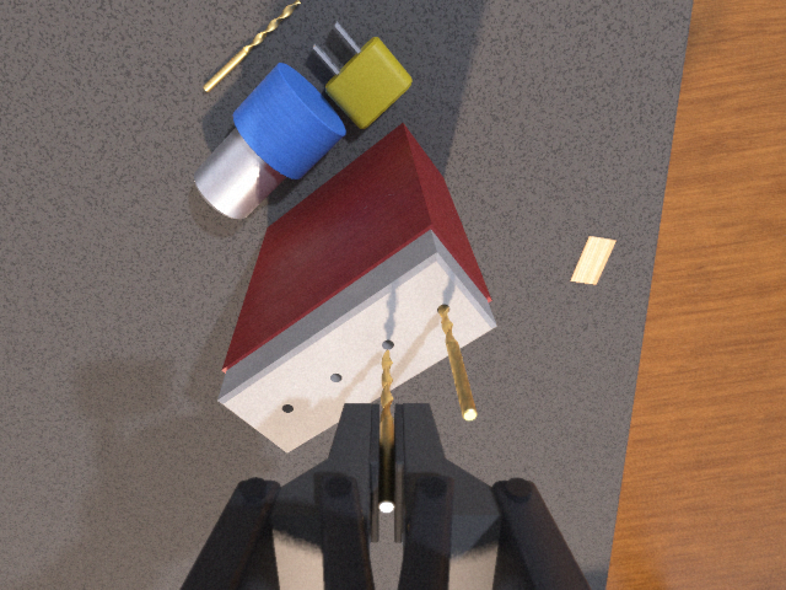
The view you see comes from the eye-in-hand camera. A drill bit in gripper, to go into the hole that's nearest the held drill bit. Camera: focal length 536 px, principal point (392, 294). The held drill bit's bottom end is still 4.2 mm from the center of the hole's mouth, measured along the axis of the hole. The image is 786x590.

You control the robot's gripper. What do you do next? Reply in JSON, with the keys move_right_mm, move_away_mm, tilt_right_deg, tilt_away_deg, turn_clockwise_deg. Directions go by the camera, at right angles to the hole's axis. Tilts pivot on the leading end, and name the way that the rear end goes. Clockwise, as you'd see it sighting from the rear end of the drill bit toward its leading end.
{"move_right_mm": 0.4, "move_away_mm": -0.4, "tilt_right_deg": 3, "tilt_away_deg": 6, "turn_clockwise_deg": 0}

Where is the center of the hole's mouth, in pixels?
(387, 344)

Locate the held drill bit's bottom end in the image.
(387, 354)

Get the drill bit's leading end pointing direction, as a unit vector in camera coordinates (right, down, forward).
[-0.01, -0.44, 0.90]

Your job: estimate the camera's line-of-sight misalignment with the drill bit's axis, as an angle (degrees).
32°

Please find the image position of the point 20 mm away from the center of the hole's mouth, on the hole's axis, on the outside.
(391, 389)

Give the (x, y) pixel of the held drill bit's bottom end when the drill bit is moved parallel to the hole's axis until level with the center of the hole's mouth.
(386, 346)

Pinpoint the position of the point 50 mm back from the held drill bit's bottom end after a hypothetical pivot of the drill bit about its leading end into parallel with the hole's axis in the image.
(398, 497)
